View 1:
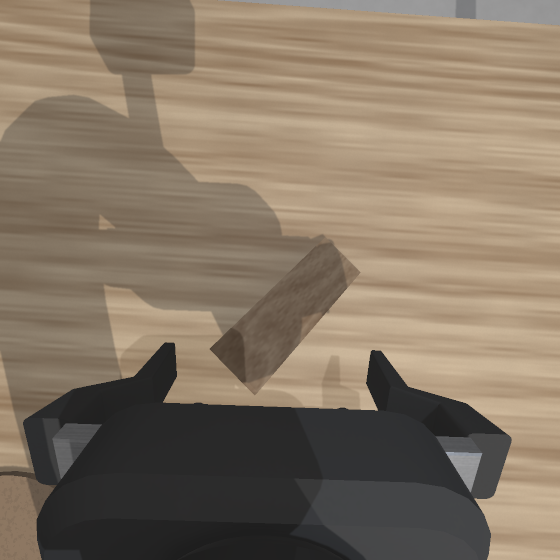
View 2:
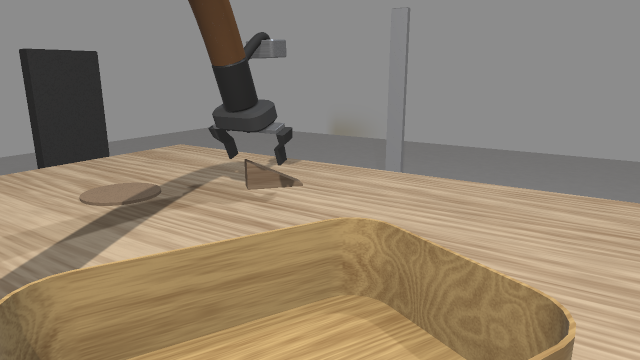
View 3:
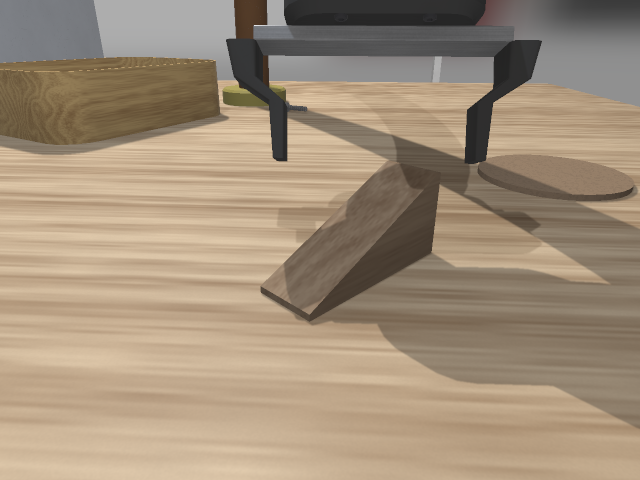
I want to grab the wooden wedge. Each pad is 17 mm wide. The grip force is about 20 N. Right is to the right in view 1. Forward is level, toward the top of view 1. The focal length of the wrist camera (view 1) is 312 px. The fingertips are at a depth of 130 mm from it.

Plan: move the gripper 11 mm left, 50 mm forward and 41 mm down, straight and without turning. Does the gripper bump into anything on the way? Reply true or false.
true

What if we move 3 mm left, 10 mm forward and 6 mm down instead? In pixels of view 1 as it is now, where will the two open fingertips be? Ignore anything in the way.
(174, 334) and (357, 341)
